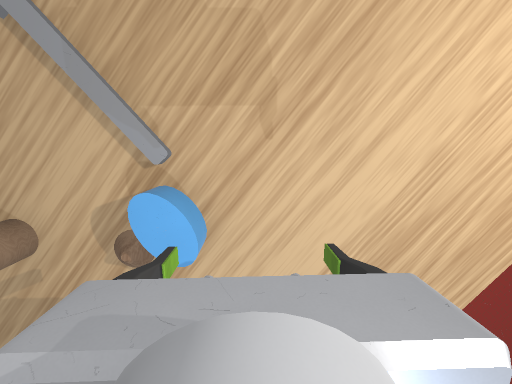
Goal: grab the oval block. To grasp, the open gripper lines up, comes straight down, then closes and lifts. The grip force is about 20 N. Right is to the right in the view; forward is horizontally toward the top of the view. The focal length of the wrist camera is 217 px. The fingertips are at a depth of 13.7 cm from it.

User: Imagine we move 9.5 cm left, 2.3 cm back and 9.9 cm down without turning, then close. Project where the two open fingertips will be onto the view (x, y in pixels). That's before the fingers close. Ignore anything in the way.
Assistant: [121, 232] and [206, 231]

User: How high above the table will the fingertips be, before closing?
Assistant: 2.1 cm

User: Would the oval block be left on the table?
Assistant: No.

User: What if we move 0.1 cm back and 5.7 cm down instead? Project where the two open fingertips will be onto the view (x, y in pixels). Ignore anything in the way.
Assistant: [199, 225] and [302, 223]

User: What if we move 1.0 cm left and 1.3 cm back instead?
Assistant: [163, 274] and [306, 271]

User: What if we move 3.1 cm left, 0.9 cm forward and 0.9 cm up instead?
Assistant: [117, 248] and [277, 244]
